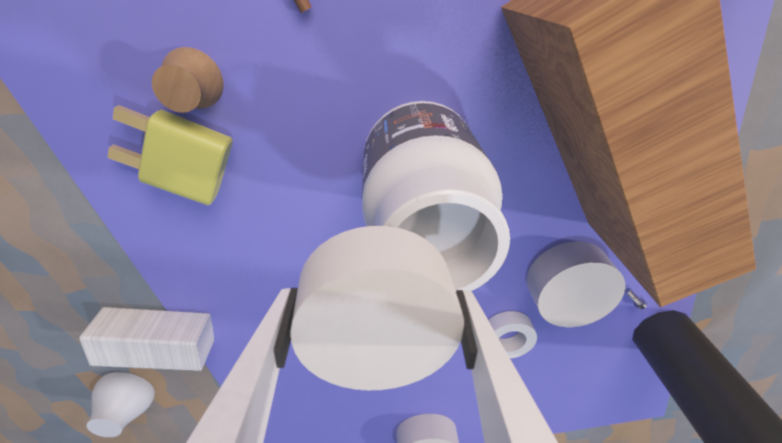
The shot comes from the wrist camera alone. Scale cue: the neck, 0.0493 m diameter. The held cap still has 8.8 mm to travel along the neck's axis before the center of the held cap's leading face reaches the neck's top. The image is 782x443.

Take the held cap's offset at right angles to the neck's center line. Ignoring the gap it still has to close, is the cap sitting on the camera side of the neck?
No
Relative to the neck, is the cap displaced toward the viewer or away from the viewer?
Away from the viewer
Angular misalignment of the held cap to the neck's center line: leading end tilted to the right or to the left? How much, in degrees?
Left, 2.3°
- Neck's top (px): (443, 250)
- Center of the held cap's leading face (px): (375, 288)
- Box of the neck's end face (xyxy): [380, 194, 507, 298]
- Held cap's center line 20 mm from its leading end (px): (378, 330)
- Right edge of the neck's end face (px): (507, 242)
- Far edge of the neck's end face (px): (447, 297)
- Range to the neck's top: 14.9 cm
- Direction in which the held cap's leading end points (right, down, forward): [-0.08, -0.53, 0.84]
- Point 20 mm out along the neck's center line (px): (453, 287)
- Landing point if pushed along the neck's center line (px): (374, 272)
